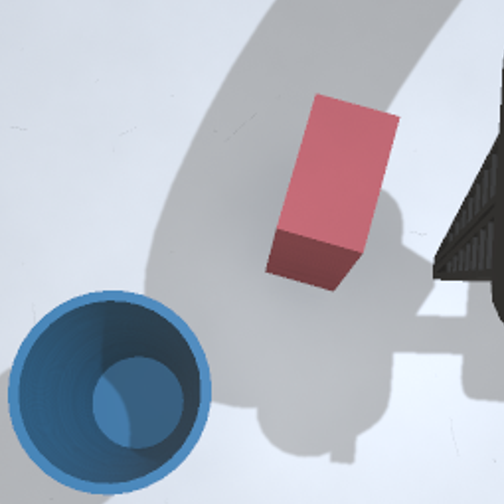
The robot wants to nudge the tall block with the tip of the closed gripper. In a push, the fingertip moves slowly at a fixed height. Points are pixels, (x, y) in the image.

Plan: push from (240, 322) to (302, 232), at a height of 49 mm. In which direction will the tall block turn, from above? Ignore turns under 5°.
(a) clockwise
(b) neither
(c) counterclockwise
b

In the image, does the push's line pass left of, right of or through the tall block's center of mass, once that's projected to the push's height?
Through it
